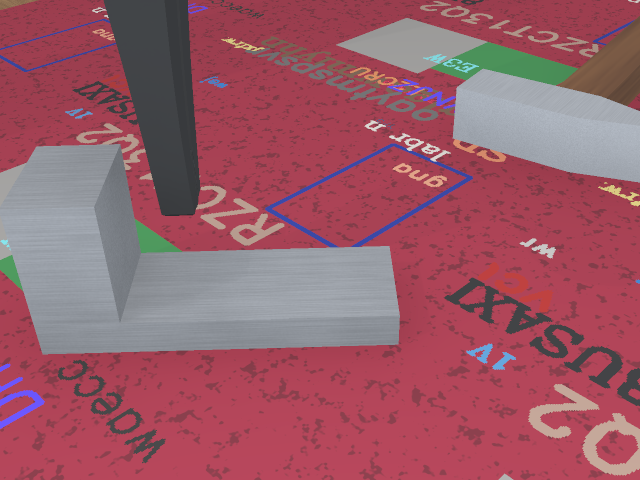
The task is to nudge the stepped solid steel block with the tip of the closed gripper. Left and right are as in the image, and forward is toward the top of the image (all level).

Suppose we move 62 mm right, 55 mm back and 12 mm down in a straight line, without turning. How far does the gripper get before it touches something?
All the way
